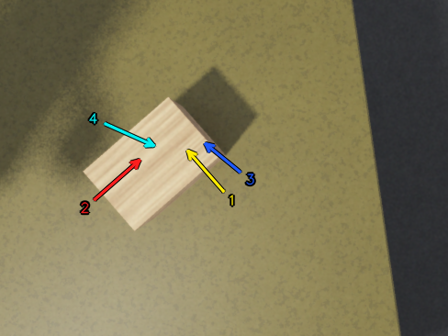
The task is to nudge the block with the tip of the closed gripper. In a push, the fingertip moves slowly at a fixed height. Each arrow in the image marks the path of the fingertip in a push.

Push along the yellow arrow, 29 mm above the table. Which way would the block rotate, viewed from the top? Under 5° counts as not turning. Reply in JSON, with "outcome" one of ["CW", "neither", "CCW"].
{"outcome": "CCW"}
